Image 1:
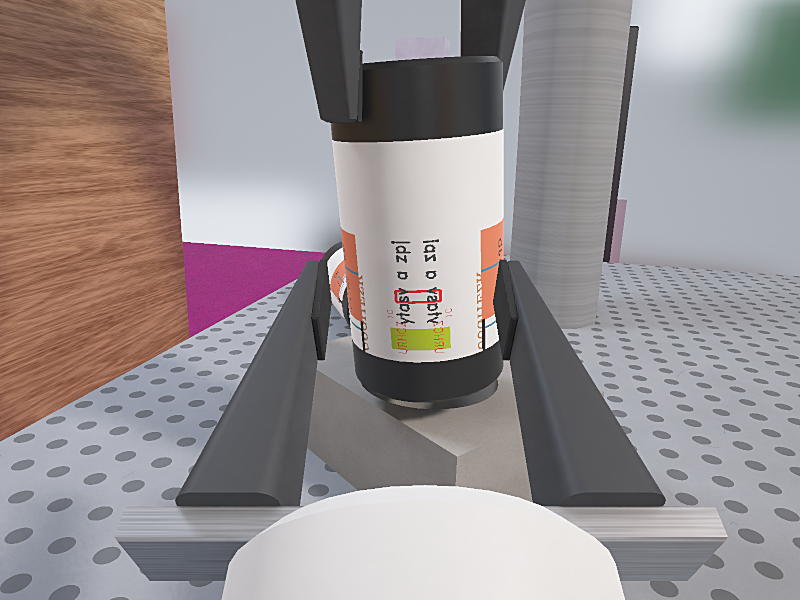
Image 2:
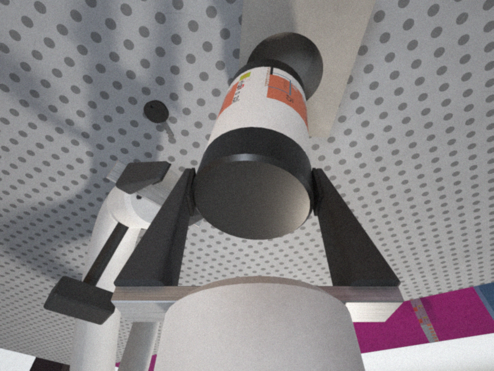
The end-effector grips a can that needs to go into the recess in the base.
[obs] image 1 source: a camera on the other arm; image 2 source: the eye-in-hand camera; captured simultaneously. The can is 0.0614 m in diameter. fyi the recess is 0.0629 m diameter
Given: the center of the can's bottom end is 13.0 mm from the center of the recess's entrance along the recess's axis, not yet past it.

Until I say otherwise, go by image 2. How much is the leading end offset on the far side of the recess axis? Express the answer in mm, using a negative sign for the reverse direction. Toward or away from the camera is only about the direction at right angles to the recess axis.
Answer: +9
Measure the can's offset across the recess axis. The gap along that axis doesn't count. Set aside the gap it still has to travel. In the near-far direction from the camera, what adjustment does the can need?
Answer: Move it nearer the camera.
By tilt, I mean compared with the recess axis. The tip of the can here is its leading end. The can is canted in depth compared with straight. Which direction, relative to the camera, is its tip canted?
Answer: Away from the camera
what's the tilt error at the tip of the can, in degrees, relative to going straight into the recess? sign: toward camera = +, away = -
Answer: -1.9°
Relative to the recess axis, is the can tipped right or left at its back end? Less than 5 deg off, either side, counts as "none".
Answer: left
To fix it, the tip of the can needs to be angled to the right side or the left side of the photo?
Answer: It needs to be angled to the left side.
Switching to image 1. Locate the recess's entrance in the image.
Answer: (428, 377)
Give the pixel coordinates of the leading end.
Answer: (428, 367)
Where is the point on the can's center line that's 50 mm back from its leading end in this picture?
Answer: (423, 251)
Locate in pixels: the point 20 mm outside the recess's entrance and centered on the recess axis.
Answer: (430, 336)
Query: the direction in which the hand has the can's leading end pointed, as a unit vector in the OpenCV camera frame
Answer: [0.06, 0.94, 0.34]
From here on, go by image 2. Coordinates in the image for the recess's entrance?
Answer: (283, 75)
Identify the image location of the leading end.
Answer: (266, 97)
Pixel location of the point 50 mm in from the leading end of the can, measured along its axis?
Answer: (261, 131)
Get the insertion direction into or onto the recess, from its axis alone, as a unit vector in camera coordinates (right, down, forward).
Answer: [0.00, -0.70, 0.72]
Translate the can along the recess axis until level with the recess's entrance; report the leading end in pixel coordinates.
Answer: (265, 90)
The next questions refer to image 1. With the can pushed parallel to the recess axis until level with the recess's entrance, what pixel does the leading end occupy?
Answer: (427, 395)
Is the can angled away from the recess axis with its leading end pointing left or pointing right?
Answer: right
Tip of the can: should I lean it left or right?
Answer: Left.
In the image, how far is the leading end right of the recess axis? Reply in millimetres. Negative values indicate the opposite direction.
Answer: 0
